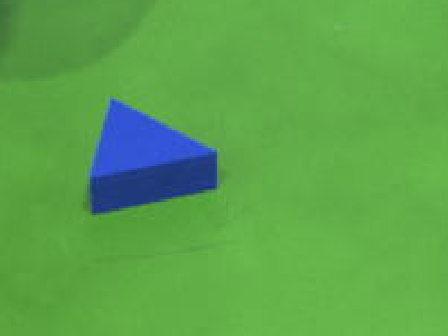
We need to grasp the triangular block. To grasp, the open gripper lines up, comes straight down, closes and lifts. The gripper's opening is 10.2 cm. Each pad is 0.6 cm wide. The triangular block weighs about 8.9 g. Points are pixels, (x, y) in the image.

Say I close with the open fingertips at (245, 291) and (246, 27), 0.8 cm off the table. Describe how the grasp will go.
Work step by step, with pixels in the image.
Way in: clear.
Between the pads: nothing. They close 0.5 cm to the side of it.
Answer: The fingers miss it, and close on air.
